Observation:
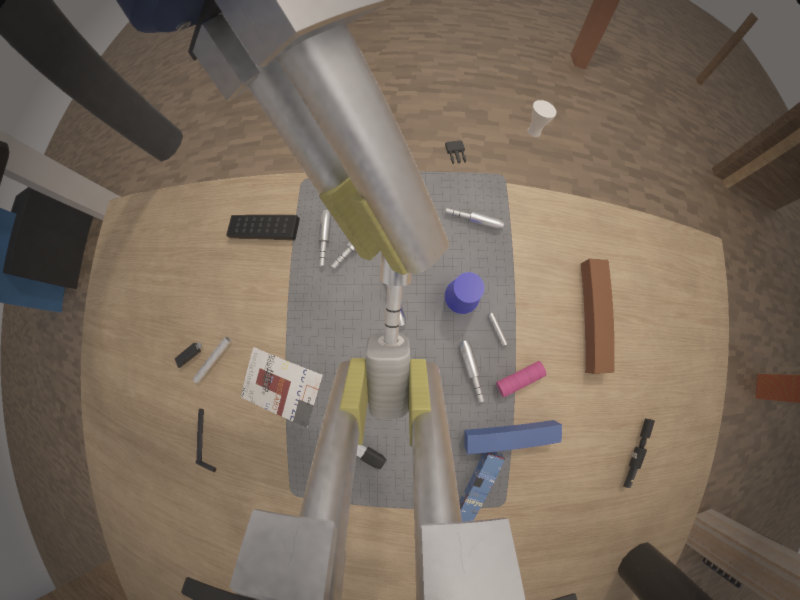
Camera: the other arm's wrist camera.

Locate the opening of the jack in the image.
[391, 340]
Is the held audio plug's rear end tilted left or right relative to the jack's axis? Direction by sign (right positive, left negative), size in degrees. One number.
4
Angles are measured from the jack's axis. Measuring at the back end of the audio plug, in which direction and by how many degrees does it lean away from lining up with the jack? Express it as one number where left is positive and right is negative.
-4°
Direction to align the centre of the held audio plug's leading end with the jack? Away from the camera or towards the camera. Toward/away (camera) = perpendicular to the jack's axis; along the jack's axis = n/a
Away
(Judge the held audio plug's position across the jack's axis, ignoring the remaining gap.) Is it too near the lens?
Yes
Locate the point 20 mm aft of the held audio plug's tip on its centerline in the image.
[393, 301]
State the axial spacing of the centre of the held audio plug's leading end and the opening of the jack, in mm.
1.2
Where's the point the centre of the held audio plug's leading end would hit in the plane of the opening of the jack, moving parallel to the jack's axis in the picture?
[390, 344]
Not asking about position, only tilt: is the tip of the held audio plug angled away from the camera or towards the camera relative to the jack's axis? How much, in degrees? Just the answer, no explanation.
4 degrees away
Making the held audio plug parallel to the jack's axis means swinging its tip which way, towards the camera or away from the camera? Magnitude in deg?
4 degrees towards
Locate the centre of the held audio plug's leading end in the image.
[390, 341]
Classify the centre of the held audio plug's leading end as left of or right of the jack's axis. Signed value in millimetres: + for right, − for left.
-0.3
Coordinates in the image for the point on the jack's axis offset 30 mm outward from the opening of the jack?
[391, 278]
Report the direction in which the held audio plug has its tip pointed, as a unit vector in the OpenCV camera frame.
[-0.08, 0.89, 0.44]
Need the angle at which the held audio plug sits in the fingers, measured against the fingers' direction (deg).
36
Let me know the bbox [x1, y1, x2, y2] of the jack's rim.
[383, 336, 398, 343]
